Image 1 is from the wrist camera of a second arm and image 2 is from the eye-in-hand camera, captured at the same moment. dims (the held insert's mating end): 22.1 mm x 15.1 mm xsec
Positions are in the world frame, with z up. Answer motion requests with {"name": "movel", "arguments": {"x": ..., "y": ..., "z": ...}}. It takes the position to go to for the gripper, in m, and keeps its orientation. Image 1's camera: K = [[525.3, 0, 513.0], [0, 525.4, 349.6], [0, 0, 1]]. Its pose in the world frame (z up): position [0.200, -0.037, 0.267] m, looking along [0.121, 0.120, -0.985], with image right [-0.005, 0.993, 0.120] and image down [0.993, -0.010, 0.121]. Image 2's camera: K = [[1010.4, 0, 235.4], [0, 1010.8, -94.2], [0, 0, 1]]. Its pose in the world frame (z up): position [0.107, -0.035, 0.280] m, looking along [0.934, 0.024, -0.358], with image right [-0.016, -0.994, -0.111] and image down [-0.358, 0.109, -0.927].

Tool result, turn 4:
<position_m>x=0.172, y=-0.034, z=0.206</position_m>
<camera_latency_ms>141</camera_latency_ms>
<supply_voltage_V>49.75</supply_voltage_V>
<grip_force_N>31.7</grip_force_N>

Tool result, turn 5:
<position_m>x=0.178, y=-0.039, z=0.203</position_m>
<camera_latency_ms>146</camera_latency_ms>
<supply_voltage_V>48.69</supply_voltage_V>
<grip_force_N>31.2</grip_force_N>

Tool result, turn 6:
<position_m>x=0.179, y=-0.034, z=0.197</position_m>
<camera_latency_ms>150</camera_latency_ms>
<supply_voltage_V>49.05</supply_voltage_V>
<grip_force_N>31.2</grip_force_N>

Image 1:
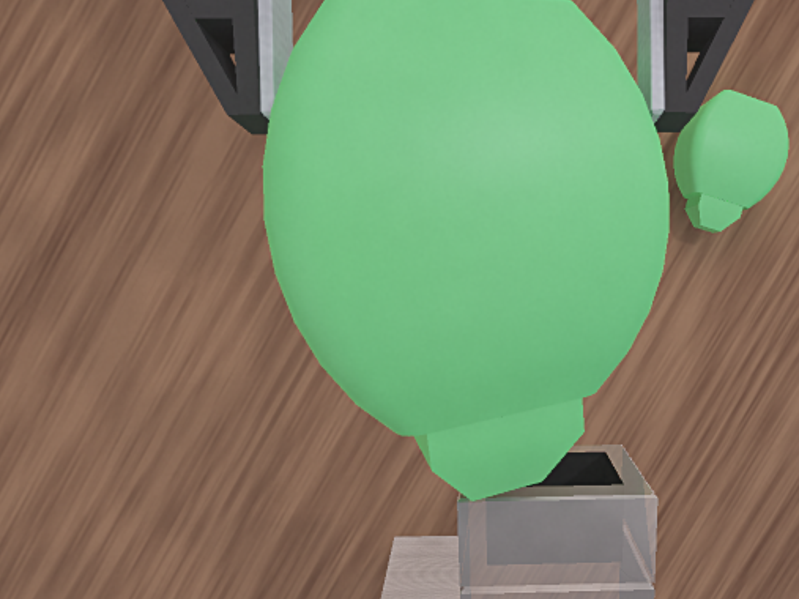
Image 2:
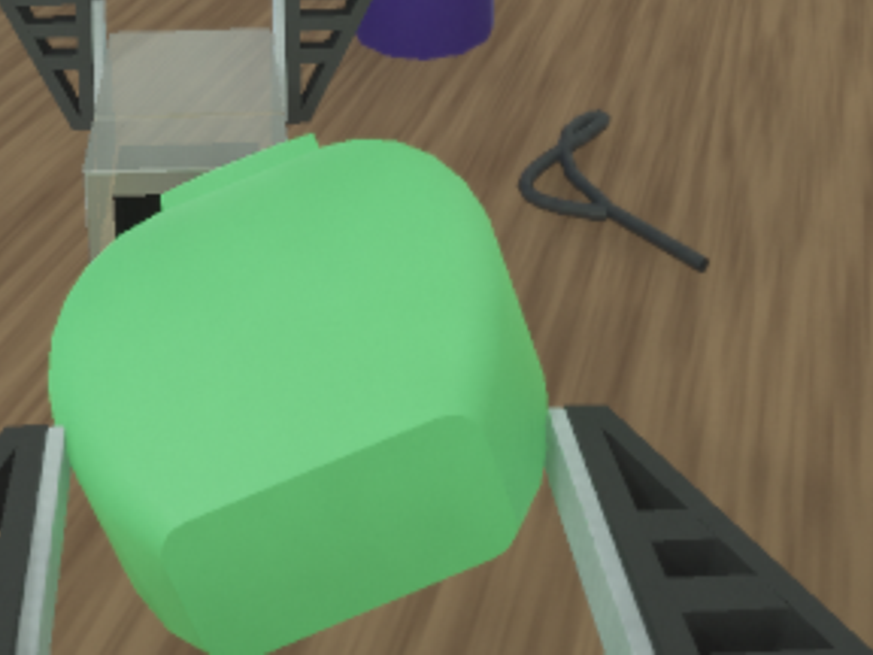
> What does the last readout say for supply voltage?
49.05 V
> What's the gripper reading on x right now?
0.179
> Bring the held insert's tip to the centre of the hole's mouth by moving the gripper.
{"name": "movel", "arguments": {"x": 0.181, "y": -0.024, "z": 0.186}}
